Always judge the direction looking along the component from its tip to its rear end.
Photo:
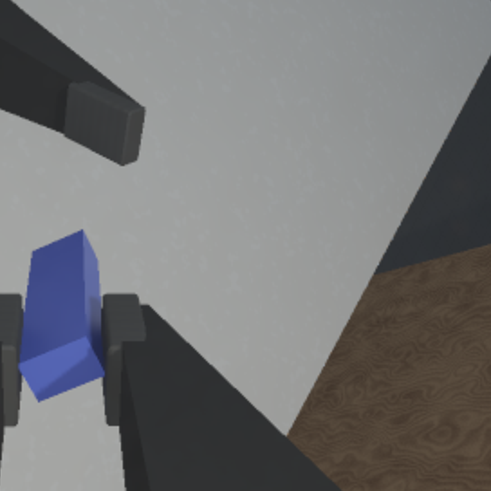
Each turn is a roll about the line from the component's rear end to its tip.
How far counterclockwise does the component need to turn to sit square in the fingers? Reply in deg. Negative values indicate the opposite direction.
26
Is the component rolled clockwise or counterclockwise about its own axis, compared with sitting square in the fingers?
Clockwise
